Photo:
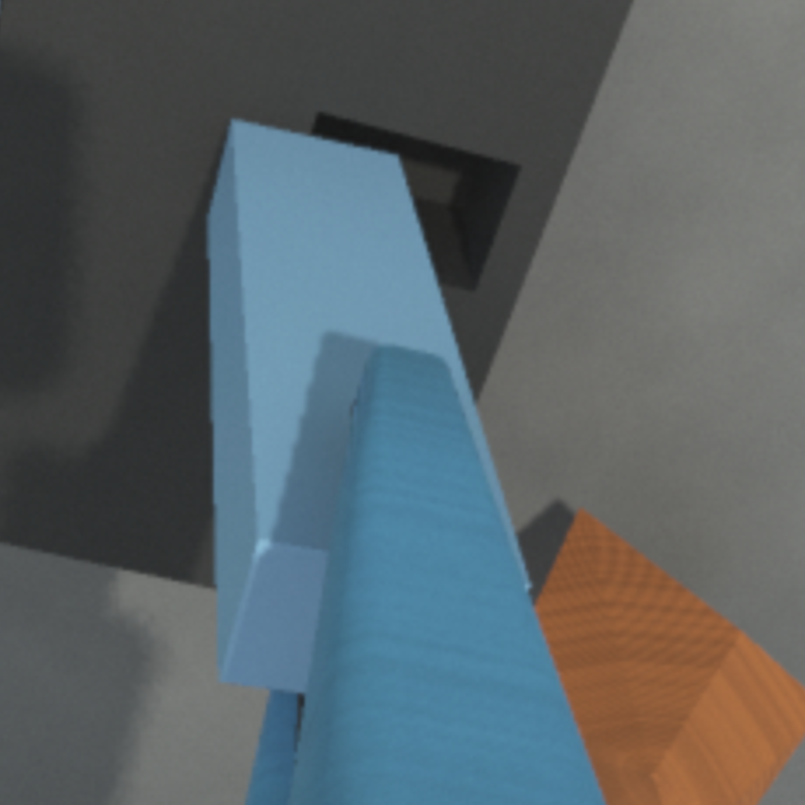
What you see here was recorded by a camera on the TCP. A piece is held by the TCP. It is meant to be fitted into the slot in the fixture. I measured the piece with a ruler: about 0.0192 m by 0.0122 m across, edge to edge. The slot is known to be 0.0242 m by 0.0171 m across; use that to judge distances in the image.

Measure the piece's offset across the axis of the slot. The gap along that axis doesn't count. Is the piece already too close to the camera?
Yes
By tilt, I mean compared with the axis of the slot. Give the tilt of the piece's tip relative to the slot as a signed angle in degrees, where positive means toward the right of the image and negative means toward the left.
-4.8°
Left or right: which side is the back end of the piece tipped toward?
Right
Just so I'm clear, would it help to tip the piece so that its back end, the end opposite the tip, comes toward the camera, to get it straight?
No
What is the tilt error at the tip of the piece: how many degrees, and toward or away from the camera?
2.9° away from the camera
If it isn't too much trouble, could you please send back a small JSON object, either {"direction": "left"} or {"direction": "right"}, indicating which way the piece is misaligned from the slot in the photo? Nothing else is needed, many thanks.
{"direction": "left"}
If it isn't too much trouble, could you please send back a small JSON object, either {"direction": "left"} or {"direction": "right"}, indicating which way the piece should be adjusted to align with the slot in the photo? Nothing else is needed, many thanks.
{"direction": "right"}
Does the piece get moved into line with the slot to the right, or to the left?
right
